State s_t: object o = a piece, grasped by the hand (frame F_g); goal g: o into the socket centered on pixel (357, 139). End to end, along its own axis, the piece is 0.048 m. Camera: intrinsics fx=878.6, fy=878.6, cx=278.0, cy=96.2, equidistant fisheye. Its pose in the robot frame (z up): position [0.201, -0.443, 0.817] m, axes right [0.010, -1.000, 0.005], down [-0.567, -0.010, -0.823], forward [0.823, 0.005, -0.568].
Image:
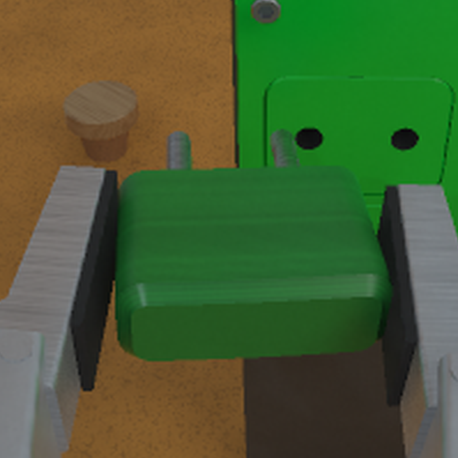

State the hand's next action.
Swing the piece's back end 8° left and 3° to the far side, pivoting on its leading end. Turn it 3° counterclockwise, as seen from its back end. Shift the piece 24.2 mm right and 7.6 mm to the far side. Then slide it straight in.
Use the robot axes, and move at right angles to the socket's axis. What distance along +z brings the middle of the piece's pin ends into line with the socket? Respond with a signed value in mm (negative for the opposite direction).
-7.0
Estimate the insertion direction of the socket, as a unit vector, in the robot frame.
[1.00, 0.00, 0.00]
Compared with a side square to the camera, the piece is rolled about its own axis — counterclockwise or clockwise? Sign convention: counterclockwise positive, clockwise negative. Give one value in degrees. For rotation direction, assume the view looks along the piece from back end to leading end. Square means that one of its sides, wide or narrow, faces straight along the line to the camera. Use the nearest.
-8
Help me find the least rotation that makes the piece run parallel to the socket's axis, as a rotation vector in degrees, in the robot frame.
[0, -3, -8]
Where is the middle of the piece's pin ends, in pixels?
(230, 138)
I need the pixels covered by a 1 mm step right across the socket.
5.0
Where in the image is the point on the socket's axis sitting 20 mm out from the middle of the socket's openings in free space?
(363, 206)
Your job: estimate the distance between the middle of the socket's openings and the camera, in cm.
17.4 cm
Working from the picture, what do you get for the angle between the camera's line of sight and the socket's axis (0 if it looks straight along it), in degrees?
38
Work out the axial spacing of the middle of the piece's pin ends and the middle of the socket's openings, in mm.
9.5
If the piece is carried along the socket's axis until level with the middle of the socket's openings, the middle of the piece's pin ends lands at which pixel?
(232, 108)
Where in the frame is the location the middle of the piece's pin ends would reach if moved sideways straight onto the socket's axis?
(360, 169)
